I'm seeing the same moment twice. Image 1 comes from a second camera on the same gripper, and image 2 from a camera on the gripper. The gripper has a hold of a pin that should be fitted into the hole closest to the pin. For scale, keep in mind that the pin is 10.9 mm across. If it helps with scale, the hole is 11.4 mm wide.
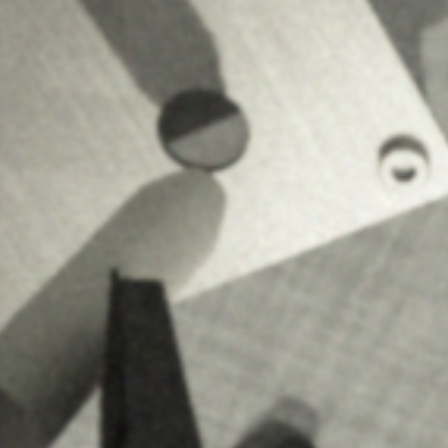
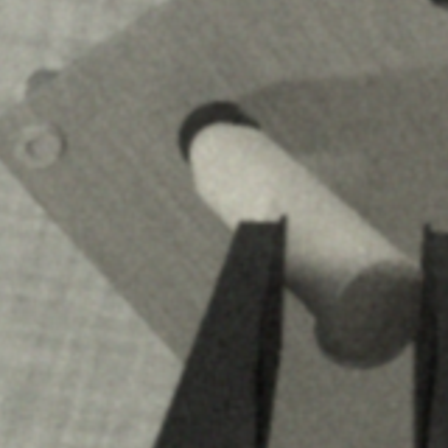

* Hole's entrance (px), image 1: [202, 131]
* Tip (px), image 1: [198, 195]
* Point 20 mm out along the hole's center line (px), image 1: [177, 215]
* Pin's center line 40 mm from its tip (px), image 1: [15, 396]
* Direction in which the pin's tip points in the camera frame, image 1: [0.49, -0.41, 0.77]
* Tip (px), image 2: [217, 150]
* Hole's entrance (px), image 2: [219, 138]
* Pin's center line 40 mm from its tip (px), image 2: [360, 287]
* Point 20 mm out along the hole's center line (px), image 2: [233, 209]
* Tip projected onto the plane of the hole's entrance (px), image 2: [211, 118]
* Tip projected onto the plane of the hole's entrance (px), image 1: [210, 155]
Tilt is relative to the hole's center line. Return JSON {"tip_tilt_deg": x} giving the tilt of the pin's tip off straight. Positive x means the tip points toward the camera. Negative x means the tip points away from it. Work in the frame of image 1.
{"tip_tilt_deg": 6}
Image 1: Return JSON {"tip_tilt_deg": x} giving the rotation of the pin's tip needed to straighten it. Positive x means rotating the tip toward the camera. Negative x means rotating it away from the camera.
{"tip_tilt_deg": -6}
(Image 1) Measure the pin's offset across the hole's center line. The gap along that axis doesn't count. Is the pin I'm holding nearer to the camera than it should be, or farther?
It's farther than it should be.
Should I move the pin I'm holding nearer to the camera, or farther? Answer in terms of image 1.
I should move it nearer.
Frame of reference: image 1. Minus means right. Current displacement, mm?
-1.6 mm
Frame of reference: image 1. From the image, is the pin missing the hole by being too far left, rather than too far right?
No
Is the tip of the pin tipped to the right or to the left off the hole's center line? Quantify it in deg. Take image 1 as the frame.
Right, 16°
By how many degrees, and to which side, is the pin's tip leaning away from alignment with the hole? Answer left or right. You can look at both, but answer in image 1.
16 degrees, right
